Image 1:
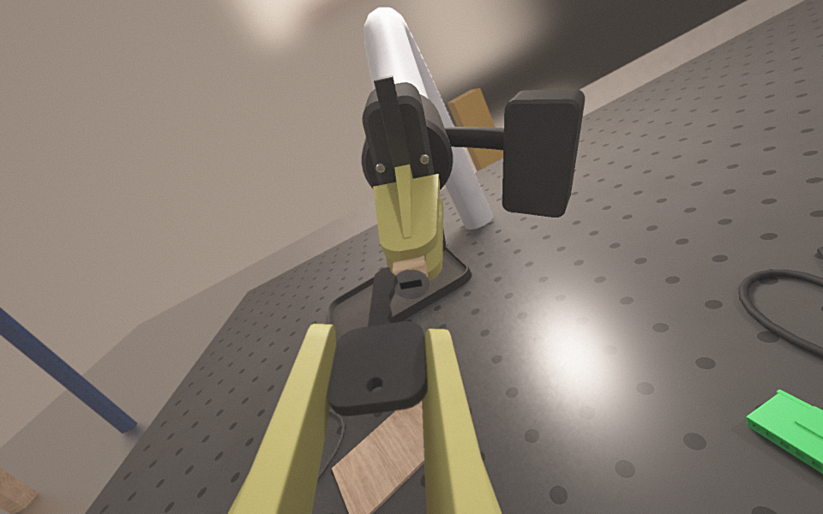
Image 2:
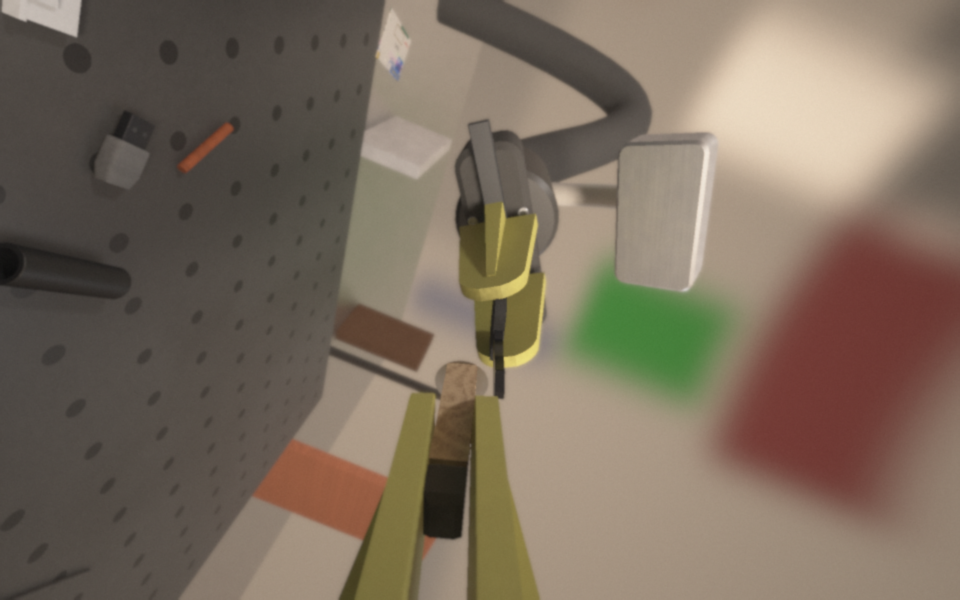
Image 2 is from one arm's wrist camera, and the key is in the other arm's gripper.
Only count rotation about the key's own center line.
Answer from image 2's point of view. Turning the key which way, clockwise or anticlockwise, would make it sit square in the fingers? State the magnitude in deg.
anticlockwise, 15.9°
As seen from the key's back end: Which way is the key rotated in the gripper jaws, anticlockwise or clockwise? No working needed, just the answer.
anticlockwise
